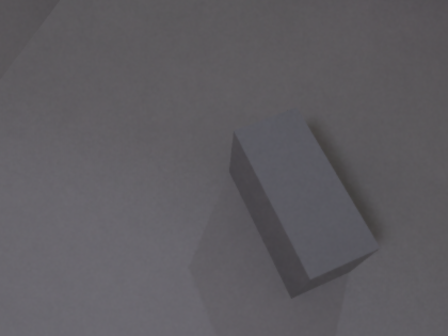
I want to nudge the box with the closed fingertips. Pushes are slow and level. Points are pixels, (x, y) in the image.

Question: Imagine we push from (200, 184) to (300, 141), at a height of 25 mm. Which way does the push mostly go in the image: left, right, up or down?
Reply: right

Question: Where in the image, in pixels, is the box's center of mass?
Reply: (293, 204)

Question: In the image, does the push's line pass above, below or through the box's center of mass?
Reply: Above it

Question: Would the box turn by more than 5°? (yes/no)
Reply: yes
